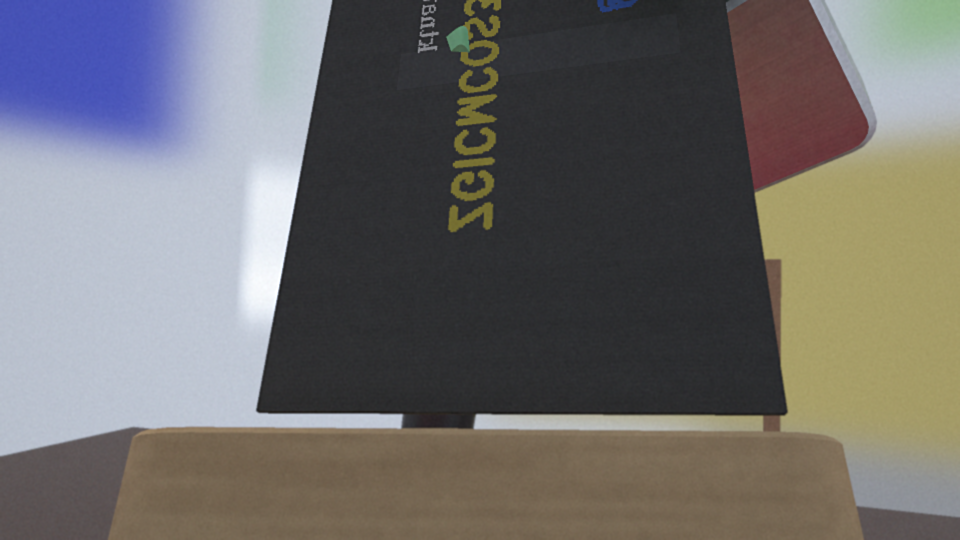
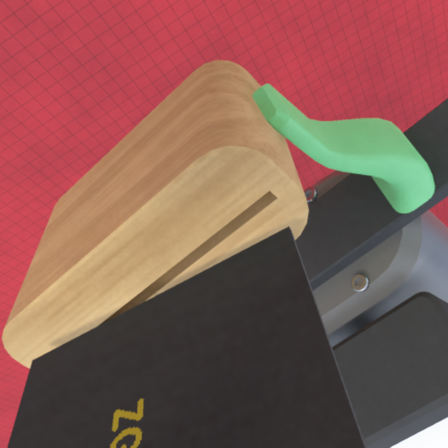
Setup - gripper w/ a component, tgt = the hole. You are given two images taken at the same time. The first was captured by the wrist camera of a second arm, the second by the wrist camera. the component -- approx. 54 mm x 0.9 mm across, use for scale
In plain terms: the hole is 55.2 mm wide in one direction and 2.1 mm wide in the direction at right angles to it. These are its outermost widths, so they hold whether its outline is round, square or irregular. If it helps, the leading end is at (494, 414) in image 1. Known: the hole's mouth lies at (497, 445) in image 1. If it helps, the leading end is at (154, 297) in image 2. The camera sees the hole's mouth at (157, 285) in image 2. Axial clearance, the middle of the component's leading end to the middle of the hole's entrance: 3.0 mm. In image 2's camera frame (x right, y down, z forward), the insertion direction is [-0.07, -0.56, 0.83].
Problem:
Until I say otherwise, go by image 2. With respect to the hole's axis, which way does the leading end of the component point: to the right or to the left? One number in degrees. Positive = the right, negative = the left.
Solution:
-2
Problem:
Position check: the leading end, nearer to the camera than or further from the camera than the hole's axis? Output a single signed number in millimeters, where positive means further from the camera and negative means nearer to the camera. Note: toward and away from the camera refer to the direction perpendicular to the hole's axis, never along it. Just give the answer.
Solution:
0.2
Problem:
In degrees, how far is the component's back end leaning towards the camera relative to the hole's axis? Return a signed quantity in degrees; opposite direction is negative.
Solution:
1
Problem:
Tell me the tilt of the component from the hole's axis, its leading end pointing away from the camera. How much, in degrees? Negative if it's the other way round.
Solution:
1
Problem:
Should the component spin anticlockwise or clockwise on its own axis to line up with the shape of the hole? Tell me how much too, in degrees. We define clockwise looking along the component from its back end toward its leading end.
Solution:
12° anticlockwise
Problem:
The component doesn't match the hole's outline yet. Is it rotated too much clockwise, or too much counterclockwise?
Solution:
It's rotated too much clockwise.
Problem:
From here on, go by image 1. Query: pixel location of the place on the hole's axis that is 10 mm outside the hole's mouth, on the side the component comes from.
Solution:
(497, 346)
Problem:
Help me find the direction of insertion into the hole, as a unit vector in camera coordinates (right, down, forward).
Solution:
[-0.01, 0.92, -0.40]
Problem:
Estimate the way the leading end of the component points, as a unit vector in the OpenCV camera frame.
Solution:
[-0.04, 0.92, -0.39]
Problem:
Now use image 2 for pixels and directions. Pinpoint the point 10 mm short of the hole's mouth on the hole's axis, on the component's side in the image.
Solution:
(153, 326)
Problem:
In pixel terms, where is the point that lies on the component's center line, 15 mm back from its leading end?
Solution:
(152, 364)
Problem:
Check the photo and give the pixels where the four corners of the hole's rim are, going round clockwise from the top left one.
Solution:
(57, 357), (268, 191), (276, 199), (66, 362)
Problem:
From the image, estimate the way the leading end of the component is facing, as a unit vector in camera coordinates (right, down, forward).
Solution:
[-0.11, -0.55, 0.83]
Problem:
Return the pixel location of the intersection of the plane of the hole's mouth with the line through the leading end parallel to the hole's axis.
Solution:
(155, 286)
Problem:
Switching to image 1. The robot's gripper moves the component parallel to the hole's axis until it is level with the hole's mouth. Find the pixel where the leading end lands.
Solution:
(494, 445)
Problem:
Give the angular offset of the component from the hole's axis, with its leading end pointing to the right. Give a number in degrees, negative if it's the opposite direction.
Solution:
-2
